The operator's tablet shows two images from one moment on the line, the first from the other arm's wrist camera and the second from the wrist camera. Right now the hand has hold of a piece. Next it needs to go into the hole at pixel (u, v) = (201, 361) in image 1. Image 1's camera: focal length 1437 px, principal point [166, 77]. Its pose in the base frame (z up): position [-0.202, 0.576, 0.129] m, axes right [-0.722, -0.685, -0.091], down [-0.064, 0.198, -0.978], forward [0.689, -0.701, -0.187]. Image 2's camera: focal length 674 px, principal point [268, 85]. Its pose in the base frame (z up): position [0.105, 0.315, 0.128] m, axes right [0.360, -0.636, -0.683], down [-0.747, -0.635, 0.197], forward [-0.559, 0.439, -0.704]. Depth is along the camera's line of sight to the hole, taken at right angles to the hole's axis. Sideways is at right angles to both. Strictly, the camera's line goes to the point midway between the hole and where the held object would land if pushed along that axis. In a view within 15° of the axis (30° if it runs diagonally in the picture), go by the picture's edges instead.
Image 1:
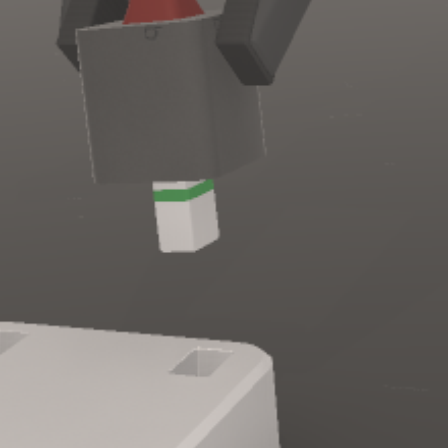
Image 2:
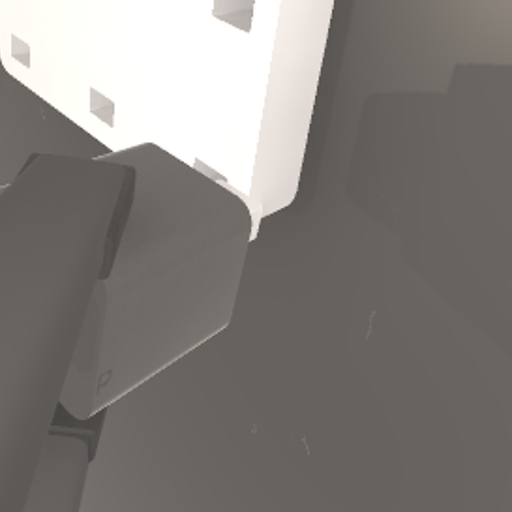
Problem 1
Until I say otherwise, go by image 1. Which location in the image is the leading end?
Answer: [190, 244]

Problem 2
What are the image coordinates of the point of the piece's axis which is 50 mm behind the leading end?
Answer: [163, 11]

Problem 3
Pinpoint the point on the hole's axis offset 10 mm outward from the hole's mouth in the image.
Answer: [196, 313]

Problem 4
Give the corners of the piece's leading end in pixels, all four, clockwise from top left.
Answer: [160, 252], [186, 238], [219, 238], [194, 251]

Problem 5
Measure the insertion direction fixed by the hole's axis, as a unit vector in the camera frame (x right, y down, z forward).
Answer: [0.09, 0.98, 0.19]

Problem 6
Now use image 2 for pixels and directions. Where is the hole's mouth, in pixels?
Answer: [208, 182]

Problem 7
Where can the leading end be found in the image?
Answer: [238, 207]

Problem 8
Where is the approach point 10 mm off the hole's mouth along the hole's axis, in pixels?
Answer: [178, 194]

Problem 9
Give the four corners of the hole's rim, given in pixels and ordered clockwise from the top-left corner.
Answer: [193, 156], [228, 179], [223, 208], [190, 184]

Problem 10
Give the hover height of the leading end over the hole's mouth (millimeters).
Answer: 15 mm

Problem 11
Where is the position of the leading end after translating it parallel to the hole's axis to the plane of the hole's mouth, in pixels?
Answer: [286, 186]

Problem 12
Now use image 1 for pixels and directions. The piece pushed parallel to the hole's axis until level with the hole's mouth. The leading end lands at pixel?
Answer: [196, 313]

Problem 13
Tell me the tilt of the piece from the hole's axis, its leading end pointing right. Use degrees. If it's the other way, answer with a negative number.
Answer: 1

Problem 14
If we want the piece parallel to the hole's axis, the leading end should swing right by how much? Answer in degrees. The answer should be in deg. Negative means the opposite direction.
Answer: -1

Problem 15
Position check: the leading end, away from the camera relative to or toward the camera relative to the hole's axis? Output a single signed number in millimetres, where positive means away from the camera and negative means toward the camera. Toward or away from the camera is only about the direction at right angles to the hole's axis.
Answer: 27

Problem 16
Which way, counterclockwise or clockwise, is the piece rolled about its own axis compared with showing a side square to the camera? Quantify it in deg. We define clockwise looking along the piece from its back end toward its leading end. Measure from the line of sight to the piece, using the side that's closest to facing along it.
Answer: clockwise, 28°

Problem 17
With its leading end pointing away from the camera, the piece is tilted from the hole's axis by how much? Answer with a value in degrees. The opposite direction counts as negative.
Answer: -5

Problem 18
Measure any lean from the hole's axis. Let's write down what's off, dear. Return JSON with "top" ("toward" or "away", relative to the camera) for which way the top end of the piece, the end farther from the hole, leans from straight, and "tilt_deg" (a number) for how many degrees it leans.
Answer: {"top": "away", "tilt_deg": 5}
